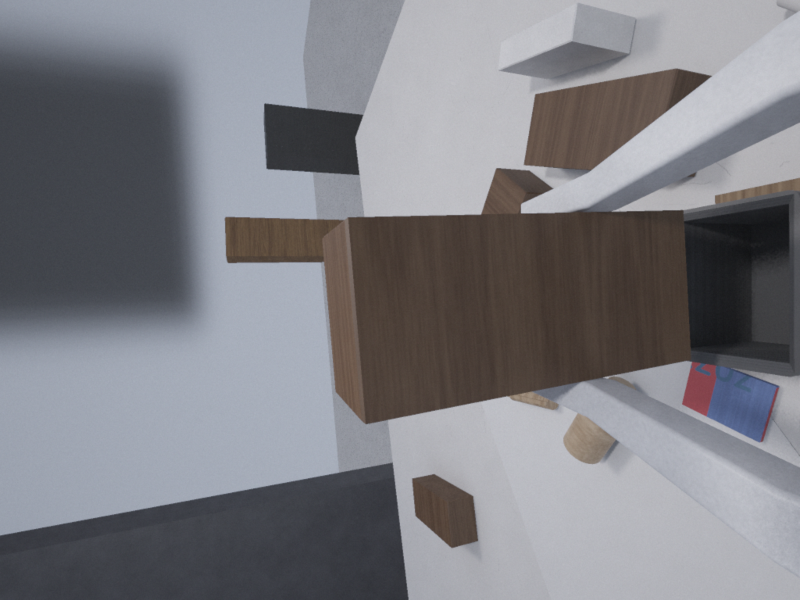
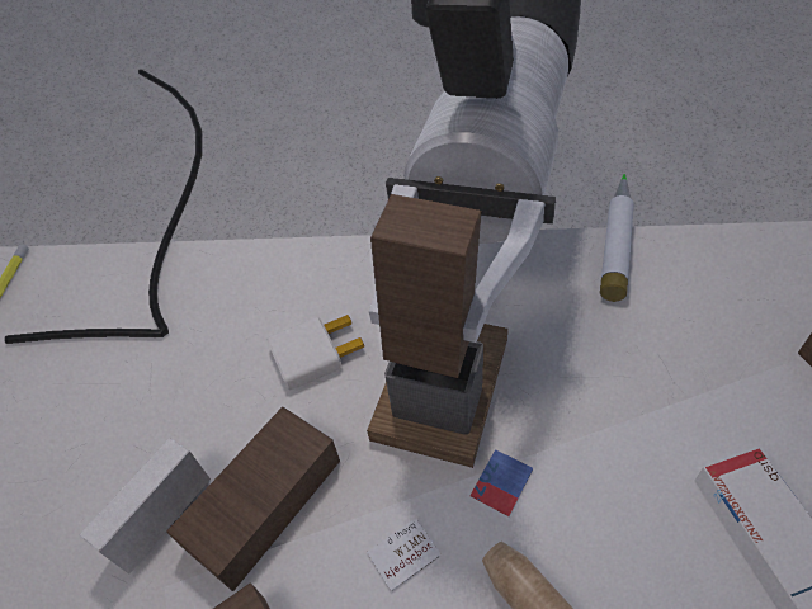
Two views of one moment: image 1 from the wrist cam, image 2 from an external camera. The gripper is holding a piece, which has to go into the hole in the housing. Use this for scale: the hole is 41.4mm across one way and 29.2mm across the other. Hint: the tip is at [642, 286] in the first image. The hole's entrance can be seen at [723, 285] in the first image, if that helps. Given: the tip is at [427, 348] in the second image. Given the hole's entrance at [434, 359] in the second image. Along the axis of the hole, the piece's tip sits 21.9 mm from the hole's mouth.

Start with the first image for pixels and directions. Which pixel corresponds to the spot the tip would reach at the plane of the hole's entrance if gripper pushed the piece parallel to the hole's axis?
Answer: [694, 284]
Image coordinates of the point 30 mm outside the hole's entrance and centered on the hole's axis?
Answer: [648, 288]
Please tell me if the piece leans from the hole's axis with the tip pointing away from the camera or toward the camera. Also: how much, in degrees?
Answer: 0°
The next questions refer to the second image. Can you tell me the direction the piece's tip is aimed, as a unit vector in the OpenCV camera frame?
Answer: [0.03, 0.62, 0.78]
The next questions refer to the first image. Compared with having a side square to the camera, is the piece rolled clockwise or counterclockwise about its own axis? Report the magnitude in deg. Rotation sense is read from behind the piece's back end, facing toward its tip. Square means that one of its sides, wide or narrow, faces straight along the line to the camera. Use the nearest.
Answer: Clockwise, 4°
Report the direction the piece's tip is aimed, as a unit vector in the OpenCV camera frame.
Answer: [0.94, -0.09, 0.34]
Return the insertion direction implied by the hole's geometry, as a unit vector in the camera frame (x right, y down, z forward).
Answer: [0.94, -0.04, 0.34]
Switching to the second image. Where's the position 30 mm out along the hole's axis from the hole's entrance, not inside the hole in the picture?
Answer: [432, 326]
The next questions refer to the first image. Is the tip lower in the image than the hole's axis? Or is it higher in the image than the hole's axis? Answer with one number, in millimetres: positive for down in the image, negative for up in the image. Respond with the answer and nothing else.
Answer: -0.6
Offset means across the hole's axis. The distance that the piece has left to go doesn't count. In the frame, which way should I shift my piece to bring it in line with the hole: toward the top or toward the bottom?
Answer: bottom
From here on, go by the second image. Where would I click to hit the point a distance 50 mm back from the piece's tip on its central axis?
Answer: [427, 285]
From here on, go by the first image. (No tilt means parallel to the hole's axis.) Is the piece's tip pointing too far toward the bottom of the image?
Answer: No
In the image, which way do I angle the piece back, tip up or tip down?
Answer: Tip down
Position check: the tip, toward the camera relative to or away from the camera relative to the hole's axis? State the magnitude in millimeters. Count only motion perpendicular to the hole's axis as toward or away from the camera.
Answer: Away, 8.3 mm
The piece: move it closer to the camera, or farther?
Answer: Closer
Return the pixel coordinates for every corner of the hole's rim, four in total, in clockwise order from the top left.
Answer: [674, 221], [784, 203], [784, 364], [676, 349]
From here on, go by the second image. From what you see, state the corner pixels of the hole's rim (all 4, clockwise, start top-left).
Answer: [406, 331], [477, 346], [464, 389], [390, 372]
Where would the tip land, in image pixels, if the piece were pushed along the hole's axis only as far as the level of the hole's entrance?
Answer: [429, 371]
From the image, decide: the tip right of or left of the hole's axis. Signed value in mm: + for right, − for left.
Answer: -3.2
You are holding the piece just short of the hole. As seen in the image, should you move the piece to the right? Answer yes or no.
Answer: Yes
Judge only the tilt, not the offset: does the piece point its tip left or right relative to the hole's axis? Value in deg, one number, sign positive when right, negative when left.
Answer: -3
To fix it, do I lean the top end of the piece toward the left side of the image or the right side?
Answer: Left side
